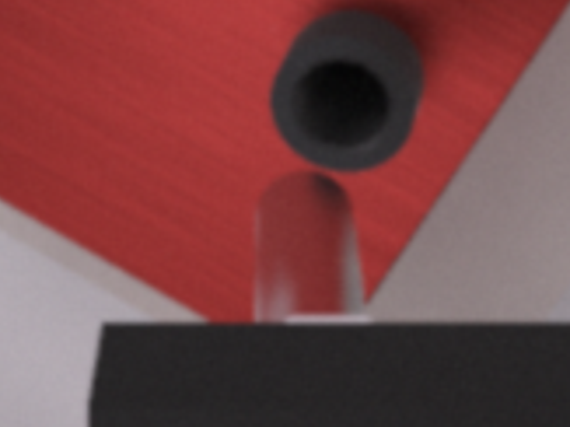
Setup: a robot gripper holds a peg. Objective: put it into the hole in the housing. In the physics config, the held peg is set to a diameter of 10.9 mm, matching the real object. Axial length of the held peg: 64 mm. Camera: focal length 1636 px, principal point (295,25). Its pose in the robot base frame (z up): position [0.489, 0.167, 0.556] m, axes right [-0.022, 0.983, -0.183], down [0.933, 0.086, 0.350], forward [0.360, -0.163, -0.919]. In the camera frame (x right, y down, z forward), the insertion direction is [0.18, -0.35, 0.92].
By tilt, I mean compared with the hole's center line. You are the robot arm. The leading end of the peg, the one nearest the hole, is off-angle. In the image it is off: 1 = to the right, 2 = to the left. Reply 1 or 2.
2

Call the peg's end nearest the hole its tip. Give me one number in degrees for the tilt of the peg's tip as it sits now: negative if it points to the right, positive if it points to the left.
+11°

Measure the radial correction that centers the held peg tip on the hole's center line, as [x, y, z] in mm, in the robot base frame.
[-5.6, 1.2, 0.0]

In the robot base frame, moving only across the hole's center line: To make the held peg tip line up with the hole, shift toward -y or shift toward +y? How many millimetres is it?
+y, 1.2 mm

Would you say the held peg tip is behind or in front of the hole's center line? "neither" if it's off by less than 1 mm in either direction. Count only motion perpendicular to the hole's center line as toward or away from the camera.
behind

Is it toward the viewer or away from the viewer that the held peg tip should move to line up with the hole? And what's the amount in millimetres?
toward, 5.7 mm

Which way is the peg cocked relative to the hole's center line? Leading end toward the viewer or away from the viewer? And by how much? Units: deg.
away, 5°

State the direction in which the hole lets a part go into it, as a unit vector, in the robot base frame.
[0.00, 0.00, -1.00]

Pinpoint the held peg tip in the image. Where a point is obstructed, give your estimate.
(304,214)

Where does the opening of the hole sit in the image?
(342,106)

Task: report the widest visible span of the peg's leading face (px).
97 px

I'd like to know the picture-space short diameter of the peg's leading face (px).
87 px

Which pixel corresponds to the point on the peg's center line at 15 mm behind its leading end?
(308,280)

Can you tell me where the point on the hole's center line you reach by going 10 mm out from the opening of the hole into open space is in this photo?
(328,140)

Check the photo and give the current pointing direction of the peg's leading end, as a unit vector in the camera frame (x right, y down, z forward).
[-0.02, -0.34, 0.94]

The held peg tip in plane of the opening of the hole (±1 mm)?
no

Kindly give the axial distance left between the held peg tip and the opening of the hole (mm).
17.8 mm

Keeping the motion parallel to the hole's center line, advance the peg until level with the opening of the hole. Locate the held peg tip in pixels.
(330,147)

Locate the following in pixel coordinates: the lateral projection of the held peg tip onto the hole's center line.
(316,169)
